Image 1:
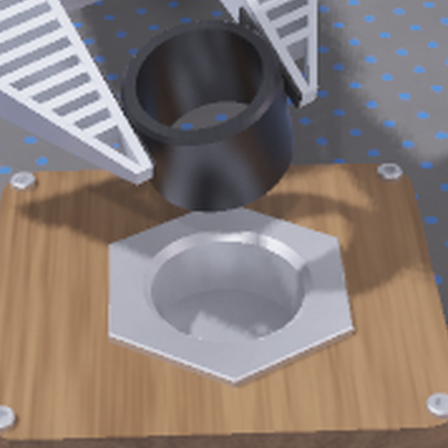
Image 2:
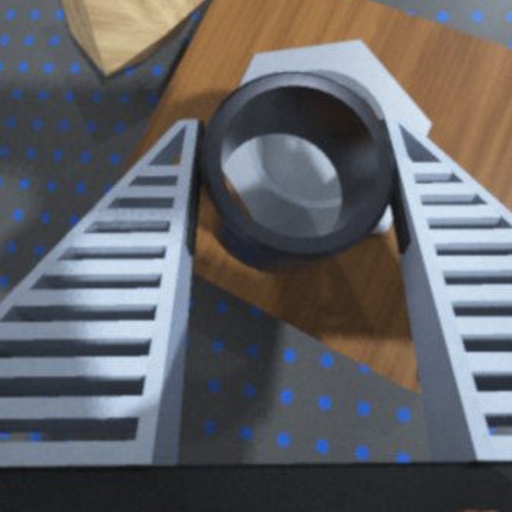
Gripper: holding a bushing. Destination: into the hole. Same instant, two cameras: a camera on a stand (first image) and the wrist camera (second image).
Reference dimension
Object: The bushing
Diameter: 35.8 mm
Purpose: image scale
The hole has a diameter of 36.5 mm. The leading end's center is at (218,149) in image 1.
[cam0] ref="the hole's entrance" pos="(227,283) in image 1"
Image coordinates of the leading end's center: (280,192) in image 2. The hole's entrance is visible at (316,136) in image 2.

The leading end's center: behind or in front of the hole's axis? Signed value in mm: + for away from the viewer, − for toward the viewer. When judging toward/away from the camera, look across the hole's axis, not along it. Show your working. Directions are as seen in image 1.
Image 1: leading end at (218,149), hole at (227,283)
Image 2: leading end at (280,192), hole at (316,136)
Let g be the gap along the axis, d the offset away from image 1's camera, and s the offset to the right in image 1
s ≈ -2.3 mm
In image 1 it looks 31.4 mm out along the axis: 0.75 g + 0.66 d = 31.4
In image 2 it looks -9.5 mm out along the axis: 0.21 g - 0.69 d + 0.69 s = -9.5
Solving: g = 25.1 mm, d = 19.1 mm
So: +19.1

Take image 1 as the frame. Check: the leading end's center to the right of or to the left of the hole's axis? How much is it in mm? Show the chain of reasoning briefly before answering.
Leading end at (218,149), hole at (227,283)
Gap along the axis ≈ 25.0 mm
Pushed straight in, it lands at (218,232)
Its miss has a component of 9.5 px to the left
Scale that way ≈ 4.14 px/mm
Offset = 9.5 / 4.14 = 2.3 mm
So: 2.3 mm left

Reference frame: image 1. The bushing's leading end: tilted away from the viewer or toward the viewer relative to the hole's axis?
Away
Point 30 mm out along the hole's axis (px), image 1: (228,181)
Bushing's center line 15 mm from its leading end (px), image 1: (207,108)
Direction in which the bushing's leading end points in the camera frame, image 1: [0.17, 0.51, 0.84]
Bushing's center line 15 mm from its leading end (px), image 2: (291,173)
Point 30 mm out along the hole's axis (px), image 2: (307,109)
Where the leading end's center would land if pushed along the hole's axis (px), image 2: (293,199)

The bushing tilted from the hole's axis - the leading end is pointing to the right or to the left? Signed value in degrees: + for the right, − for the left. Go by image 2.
-16

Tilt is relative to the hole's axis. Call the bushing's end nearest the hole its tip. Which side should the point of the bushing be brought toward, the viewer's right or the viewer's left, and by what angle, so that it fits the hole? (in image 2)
The viewer's right, 16°
